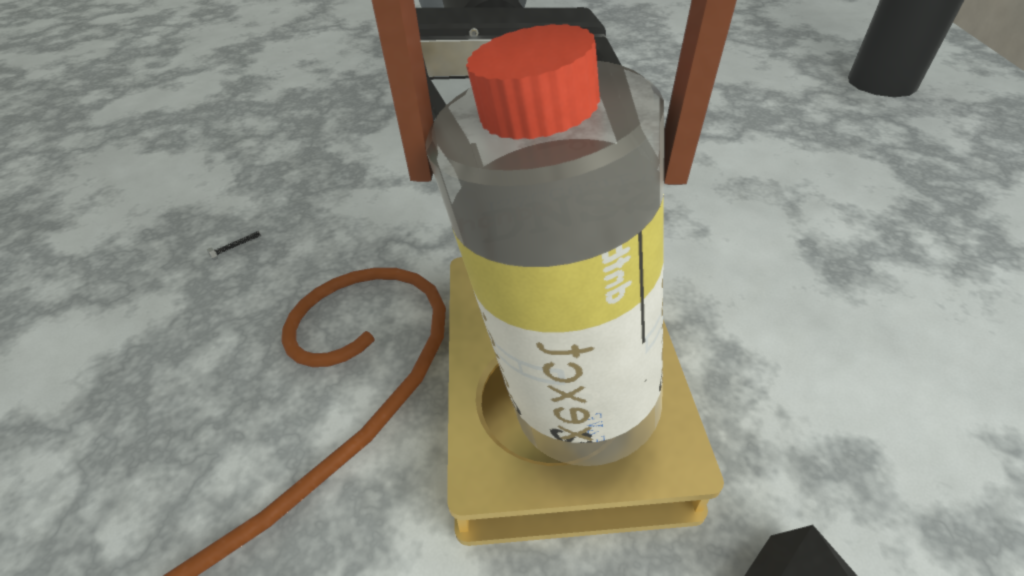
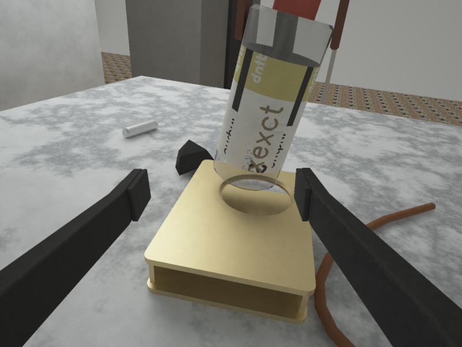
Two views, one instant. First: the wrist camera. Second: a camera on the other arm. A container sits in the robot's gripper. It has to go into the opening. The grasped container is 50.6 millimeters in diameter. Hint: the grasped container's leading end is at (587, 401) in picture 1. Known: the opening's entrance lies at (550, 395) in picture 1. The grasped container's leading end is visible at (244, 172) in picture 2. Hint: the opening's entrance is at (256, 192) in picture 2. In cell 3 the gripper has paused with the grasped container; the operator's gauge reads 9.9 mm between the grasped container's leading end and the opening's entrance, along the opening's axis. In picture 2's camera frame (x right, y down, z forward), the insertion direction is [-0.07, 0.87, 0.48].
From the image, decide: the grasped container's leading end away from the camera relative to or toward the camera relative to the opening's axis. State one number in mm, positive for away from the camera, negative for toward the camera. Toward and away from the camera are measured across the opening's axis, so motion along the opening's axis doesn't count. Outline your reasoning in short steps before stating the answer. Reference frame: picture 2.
Picture 2: bottom at (244, 172), opening at (256, 192)
Picture 1: bottom at (587, 401), opening at (550, 395)
Let g be the gap along the axis, d the offset away from picture 2's camera, and s the offset to the right in picture 2
s ≈ -10.8 mm
In picture 2 it looks 14.0 mm out along the axis: 0.85 g + 0.53 d + 0.02 s = 14.0
In picture 1 it looks -1.2 mm out along the axis: 0.56 g - 0.81 d - 0.19 s = -1.2
Solving: g = 9.9 mm, d = 10.9 mm
Final answer: 10.9
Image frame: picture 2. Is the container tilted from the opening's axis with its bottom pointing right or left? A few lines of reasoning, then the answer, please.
Bottom at (244, 172)
50 mm back along its center line: (263, 111)
If it were straight, that would be at (251, 108)
The difference has a component of 11.9 px right
At about 1.46 px/mm, that's 11.9 / 1.46 = 8.2 mm
Its tail end leans asin(8.2 / 50) = 9° that way, so its bottom points left
Final answer: left
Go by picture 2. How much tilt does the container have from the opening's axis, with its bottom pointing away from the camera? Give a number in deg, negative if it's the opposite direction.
2
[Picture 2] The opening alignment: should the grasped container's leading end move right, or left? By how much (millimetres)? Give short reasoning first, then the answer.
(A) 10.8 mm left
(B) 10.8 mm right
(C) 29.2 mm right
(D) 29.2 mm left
Bottom at (244, 172), opening at (256, 192)
Gap along the axis ≈ 9.9 mm
Pushed straight in, it lands at (243, 183)
Its miss has a component of 14.0 px left
Scale that way ≈ 1.3 px/mm
Offset = 14.0 / 1.3 = 10.8 mm
Final answer: B
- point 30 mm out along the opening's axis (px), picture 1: (553, 344)
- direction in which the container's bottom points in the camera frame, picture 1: [0.19, 0.70, 0.68]
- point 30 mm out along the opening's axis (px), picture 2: (261, 156)
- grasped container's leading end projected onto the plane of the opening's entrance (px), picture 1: (585, 416)
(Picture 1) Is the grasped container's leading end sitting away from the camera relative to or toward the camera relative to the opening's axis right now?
toward
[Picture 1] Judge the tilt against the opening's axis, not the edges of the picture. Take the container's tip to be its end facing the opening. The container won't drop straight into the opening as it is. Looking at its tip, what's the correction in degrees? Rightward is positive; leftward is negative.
-10°
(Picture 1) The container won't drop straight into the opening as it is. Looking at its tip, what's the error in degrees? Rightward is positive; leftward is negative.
+10°
